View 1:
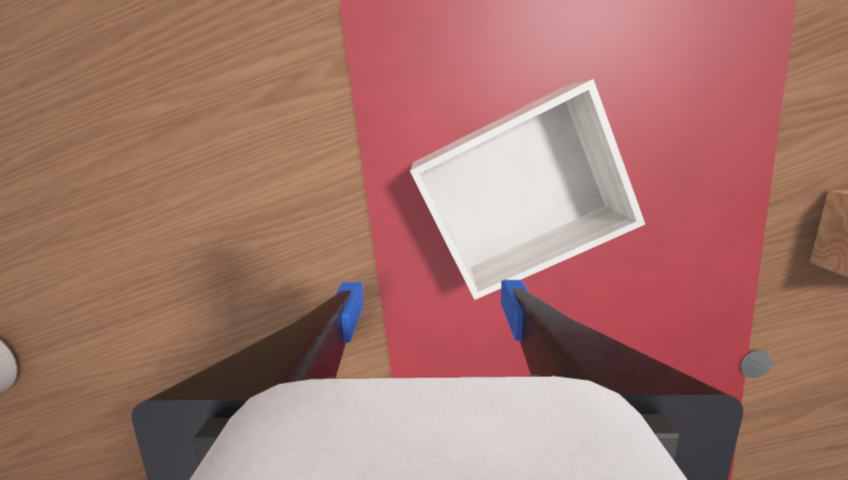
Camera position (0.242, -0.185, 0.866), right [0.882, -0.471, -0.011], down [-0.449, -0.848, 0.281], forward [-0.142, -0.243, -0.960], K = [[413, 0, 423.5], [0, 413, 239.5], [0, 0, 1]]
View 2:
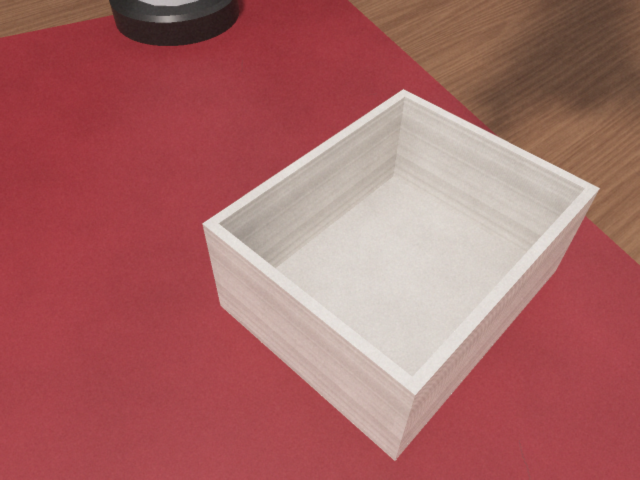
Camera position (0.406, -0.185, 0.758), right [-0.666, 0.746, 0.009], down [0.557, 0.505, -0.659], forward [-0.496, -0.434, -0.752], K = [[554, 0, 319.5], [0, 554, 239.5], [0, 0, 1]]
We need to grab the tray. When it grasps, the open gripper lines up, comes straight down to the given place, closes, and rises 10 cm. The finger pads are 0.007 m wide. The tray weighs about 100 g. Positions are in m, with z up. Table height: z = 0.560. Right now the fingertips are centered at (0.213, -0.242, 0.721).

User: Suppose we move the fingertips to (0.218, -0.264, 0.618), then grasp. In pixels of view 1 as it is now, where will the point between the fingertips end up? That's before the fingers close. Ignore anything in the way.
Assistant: (453, 252)

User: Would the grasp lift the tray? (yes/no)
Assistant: no

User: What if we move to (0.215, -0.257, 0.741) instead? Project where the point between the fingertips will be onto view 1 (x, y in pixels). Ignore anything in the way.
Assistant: (456, 349)

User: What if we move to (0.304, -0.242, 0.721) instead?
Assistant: (663, 180)

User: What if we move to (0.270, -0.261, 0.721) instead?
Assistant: (590, 269)

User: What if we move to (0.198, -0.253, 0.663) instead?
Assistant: (415, 277)
